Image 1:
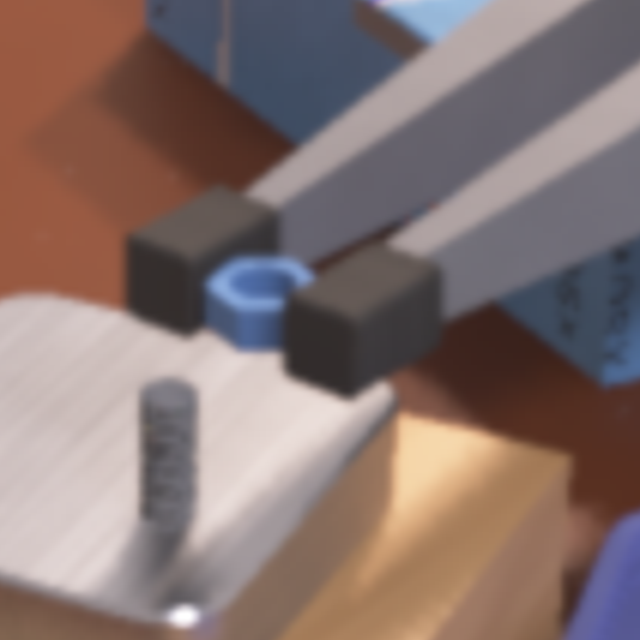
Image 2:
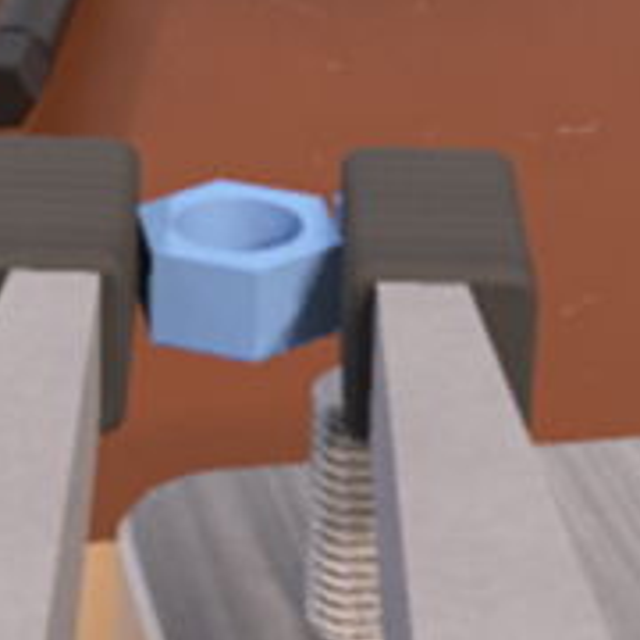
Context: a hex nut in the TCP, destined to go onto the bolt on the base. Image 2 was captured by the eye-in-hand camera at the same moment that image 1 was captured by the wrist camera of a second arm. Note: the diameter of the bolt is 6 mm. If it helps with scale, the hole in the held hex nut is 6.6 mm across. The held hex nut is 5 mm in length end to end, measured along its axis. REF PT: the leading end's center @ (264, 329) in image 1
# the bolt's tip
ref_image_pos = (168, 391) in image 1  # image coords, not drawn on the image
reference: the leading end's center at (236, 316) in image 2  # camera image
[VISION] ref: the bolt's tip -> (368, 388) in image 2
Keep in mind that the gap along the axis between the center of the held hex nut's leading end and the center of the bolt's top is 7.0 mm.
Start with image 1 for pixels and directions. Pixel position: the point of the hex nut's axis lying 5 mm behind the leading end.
(264, 284)

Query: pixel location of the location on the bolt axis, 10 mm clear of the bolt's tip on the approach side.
(169, 301)

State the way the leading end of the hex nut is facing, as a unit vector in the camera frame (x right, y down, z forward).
[0.03, 0.88, 0.48]

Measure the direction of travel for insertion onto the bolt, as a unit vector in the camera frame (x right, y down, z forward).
[0.02, 0.89, 0.46]

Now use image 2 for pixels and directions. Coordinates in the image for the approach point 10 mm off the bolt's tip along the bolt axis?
(375, 218)

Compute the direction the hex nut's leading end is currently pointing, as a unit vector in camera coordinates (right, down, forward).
[0.00, 0.95, 0.30]

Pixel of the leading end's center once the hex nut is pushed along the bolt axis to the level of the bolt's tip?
(233, 437)

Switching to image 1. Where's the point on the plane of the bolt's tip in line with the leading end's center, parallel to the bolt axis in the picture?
(263, 391)

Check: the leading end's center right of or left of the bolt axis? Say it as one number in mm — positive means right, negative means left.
9.1

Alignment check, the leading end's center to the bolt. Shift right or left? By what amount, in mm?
Left, 9.1 mm

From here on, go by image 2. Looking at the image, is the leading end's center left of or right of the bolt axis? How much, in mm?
Left, 7.0 mm
